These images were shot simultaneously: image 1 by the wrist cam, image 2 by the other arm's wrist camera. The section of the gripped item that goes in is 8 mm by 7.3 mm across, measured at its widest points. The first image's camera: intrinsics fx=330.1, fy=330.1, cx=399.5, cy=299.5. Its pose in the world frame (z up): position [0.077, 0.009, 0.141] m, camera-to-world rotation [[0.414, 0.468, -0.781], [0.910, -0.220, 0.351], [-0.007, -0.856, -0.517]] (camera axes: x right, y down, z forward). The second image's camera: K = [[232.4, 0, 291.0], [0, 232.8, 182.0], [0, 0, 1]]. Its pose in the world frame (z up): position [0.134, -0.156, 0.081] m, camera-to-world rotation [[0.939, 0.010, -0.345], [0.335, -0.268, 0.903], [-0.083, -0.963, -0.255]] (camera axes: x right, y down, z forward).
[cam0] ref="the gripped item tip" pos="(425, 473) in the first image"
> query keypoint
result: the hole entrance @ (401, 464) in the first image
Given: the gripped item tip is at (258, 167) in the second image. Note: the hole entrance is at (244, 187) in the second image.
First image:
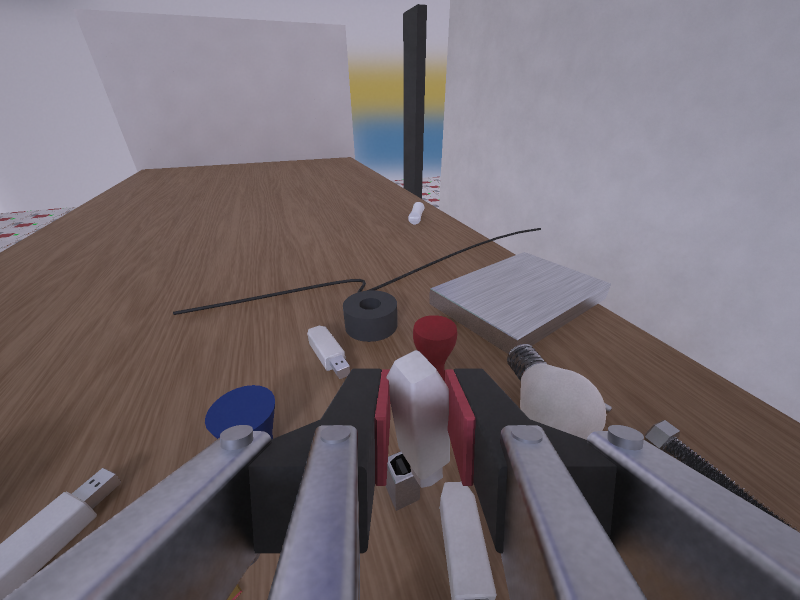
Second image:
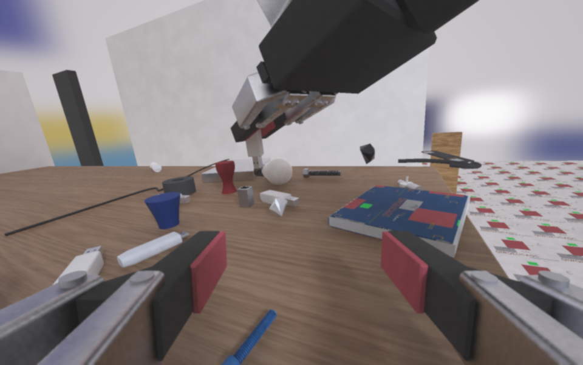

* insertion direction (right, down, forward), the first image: [0.01, 0.86, 0.52]
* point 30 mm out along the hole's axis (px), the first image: (401, 412)
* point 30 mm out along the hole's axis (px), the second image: (240, 158)
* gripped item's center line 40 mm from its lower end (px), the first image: (417, 391)
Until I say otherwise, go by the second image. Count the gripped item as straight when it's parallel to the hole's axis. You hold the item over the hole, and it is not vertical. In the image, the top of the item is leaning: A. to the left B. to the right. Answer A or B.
A
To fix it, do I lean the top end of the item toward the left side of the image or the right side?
Right side
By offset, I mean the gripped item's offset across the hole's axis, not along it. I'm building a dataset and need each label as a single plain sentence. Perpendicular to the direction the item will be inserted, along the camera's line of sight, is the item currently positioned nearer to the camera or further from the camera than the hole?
It is positioned nearer to the camera.
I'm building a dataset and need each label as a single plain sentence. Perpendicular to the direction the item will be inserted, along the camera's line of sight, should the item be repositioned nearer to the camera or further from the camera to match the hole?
It should be repositioned further from the camera.
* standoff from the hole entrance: 20.9 mm
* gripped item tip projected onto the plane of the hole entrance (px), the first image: (423, 509)
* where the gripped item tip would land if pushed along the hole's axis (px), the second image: (260, 188)
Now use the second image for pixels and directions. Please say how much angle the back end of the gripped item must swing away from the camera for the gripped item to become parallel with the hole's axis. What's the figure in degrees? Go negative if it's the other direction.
6
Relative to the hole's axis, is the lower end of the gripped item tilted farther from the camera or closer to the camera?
farther
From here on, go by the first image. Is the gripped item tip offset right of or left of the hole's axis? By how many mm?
right, 8.4 mm
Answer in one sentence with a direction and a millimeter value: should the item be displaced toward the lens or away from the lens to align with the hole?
It should be displaced 16.0 mm away from the lens.
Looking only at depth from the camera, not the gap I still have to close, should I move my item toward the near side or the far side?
Toward the far side.
